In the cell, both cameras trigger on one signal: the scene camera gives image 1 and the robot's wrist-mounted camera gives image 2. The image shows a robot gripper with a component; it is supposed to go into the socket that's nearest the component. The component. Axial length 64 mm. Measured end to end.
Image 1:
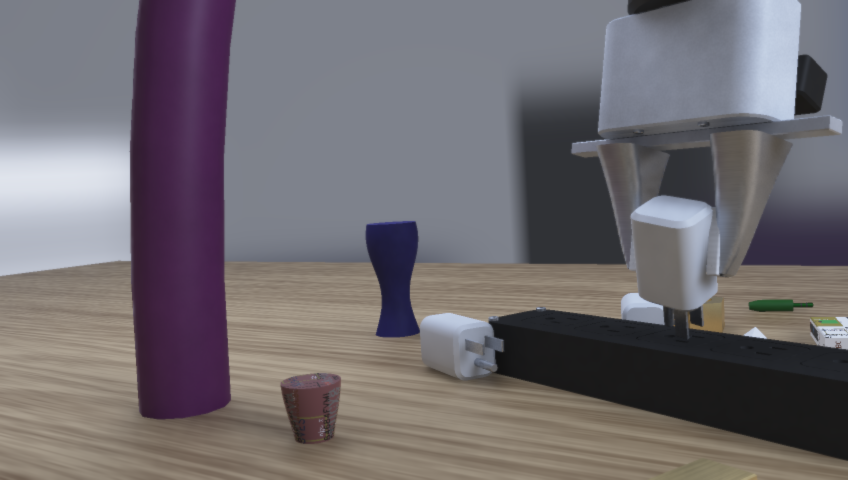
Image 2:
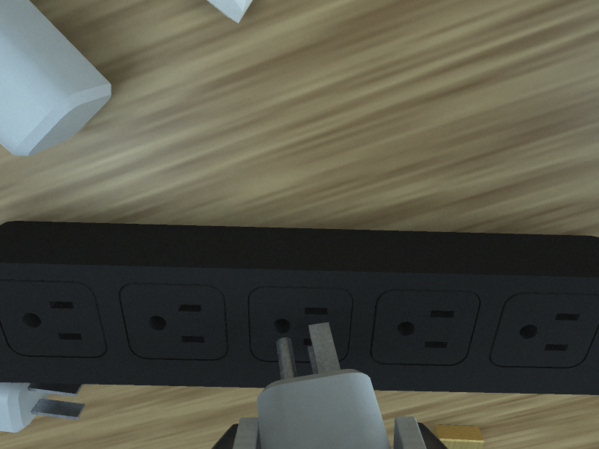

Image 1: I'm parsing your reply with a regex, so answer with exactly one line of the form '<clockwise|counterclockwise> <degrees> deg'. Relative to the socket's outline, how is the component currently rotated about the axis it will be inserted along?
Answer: counterclockwise 2 deg
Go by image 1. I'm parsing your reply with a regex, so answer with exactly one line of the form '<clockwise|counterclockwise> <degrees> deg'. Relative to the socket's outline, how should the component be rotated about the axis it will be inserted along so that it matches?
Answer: clockwise 2 deg
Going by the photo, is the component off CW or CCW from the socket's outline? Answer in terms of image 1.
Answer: It's off 2° CCW.
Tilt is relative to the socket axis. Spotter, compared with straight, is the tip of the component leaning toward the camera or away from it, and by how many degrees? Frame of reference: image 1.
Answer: Away from the camera, 21°
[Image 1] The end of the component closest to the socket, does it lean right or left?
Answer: It leans right.
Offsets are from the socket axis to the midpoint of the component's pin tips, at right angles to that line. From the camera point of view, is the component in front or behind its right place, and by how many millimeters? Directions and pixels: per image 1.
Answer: In front, 0.7 mm
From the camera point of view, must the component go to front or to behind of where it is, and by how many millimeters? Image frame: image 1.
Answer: To behind, 0.7 mm
